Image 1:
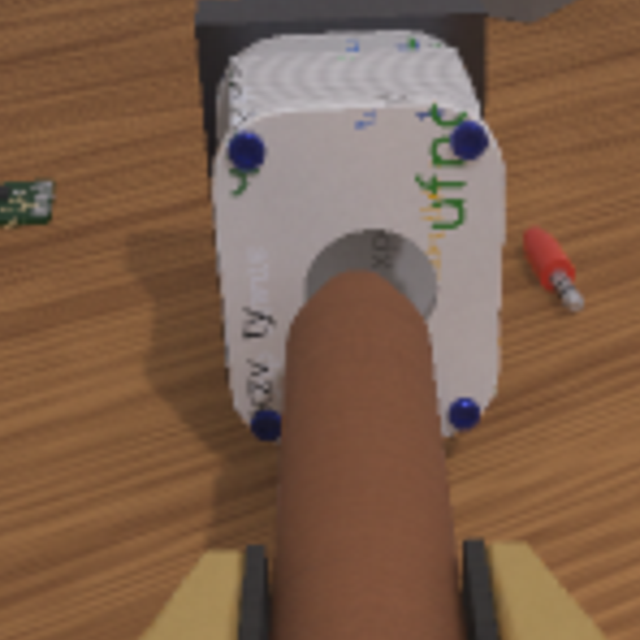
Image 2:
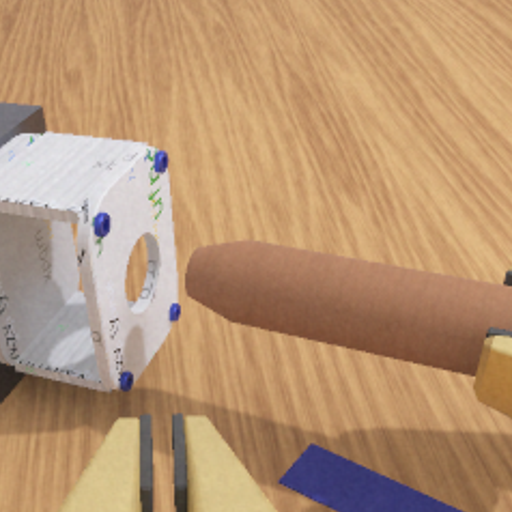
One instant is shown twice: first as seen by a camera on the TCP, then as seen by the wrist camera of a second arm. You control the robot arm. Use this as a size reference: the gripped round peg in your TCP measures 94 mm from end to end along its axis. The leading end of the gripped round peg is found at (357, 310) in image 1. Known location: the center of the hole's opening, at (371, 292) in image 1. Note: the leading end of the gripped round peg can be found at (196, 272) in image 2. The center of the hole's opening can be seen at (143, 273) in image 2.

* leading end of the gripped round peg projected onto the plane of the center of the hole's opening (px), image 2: (136, 262)
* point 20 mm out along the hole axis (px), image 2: (217, 286)
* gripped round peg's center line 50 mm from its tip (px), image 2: (407, 315)
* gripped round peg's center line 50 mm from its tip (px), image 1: (363, 511)
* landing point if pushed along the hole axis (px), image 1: (350, 262)
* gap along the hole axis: 1.59 cm

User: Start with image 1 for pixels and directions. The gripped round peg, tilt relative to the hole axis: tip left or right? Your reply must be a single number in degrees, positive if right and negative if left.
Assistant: 2.9

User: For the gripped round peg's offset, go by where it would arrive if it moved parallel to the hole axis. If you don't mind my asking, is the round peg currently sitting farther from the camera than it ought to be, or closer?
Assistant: closer

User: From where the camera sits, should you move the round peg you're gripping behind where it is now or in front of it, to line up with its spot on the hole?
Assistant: Behind
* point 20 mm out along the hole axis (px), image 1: (381, 354)

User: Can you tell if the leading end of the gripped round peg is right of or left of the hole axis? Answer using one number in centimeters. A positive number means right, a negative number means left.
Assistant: -0.23

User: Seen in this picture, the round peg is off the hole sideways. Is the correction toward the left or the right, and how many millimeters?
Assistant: Toward the right, 2.3 mm

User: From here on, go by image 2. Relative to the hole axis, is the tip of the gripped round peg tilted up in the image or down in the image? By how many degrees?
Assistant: up, 1.7°

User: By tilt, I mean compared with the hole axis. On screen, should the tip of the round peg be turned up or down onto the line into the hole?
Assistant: down
